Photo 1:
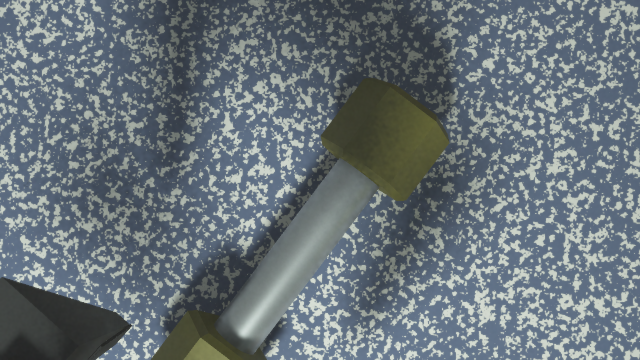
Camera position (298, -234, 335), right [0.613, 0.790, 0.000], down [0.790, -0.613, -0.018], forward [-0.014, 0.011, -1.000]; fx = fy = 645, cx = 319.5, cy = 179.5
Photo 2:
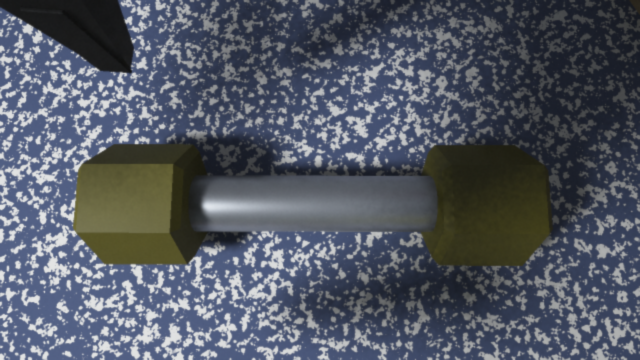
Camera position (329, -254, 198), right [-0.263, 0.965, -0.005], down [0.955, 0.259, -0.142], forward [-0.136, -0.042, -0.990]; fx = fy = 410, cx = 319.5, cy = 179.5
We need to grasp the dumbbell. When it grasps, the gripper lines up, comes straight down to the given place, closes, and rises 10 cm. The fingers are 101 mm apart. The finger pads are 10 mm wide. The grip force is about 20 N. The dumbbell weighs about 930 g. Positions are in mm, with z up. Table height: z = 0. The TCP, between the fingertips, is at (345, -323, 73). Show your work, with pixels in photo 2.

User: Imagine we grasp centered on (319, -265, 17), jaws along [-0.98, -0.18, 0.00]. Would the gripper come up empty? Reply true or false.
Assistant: Open fingertips: (292, 328) and (312, 100)
Their height above the table: 17 mm
Way in: clear.
The fingers overlap it by 18 mm from their tips.
Width at the pads: 24 mm
Once gripped, the pads press on it about 5° from head-on.
Weight: about 930 g
Center of mass: (313, 203), 5 mm horizontally from the middle of where it's gripped
The pads can hold that.
Answer: false
